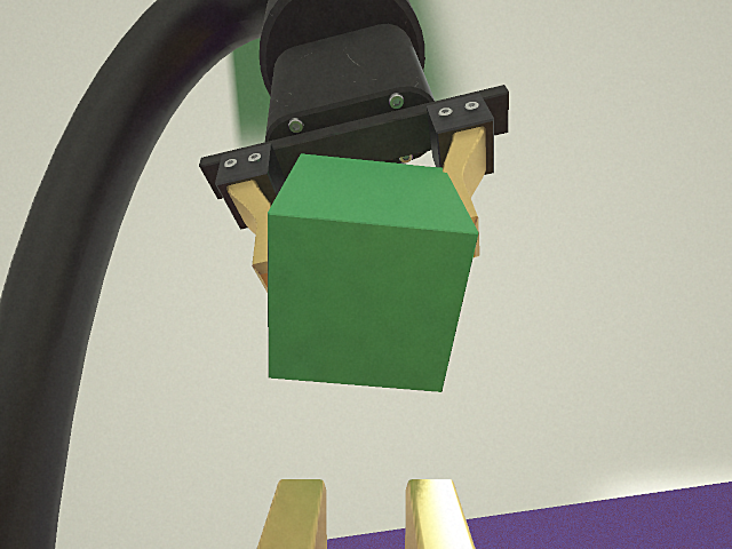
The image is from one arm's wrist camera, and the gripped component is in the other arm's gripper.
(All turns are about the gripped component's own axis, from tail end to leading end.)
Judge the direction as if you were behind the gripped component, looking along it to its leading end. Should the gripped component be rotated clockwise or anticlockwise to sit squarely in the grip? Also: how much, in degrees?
clockwise, 18°
